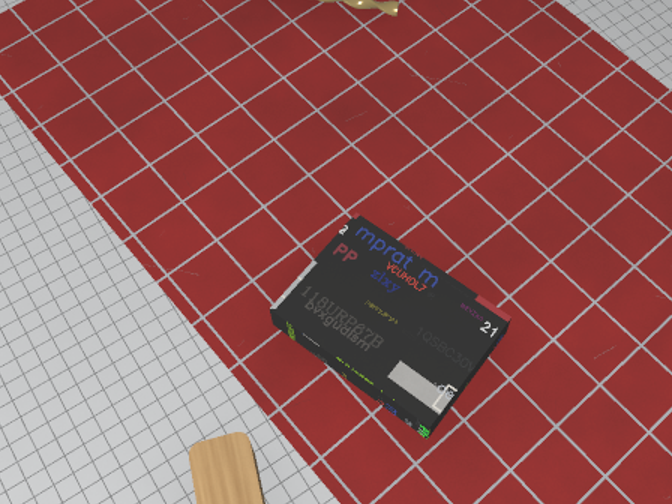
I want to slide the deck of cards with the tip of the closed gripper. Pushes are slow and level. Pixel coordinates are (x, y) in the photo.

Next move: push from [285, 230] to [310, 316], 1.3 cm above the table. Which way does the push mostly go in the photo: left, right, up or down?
down

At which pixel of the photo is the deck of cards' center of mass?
[390, 320]

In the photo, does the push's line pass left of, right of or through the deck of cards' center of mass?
Left of it

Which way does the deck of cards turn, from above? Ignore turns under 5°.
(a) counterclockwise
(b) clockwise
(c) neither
a
